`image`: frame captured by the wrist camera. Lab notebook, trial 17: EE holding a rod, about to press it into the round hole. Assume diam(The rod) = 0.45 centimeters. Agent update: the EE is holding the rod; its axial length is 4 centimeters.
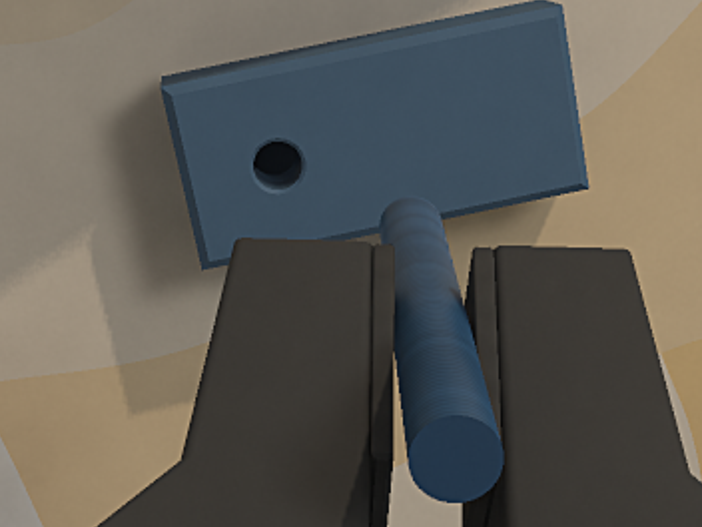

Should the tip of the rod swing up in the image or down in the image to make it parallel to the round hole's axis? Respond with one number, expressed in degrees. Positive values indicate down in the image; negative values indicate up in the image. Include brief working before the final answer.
Tip at [410, 226]
30 mm back along its center line: [440, 380]
If it were straight, that would be at [488, 343]
The difference has a component of 36.2 px down in the image
At about 18.28 px/mm, that's 36.2 / 18.28 = 2.0 mm
Its back end leans asin(2.0 / 30) = 4° that way, so its tip points up in the image
Final answer: 4
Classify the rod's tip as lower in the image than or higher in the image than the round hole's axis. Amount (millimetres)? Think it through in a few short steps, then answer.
Tip at [410, 226], round hole at [277, 166]
Gap along the axis ≈ 39.8 mm
Pushed straight in, it lands at [354, 141]
Its miss has a component of 23.2 px up in the image
Scale that way ≈ 10.47 px/mm
Offset = 23.2 / 10.47 = 2.2 mm
Final answer: higher, 2.2 mm
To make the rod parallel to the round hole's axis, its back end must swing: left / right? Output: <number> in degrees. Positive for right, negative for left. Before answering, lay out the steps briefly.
Tip at [410, 226]
30 mm back along its center line: [440, 380]
If it were straight, that would be at [488, 343]
The difference has a component of 46.8 px left
At about 18.84 px/mm, that's 46.8 / 18.84 = 2.5 mm
Its back end leans asin(2.5 / 30) = 5° that way, so its tip points right
Final answer: 5
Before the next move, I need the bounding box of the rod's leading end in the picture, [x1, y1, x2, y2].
[379, 196, 442, 256]
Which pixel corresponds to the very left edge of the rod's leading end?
[379, 226]
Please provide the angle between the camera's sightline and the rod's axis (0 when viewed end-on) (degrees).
16°
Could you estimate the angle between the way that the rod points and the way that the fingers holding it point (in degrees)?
37°
